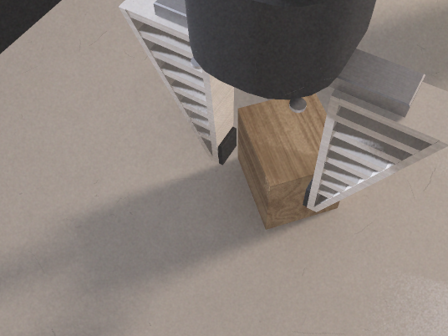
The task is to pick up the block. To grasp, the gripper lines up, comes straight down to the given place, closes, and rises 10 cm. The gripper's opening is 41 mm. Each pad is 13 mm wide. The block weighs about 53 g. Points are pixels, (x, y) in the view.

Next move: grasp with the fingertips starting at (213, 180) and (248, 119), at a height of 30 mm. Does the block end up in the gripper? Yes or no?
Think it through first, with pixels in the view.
Way in: a finger hits the block at (257, 103).
Answer: No
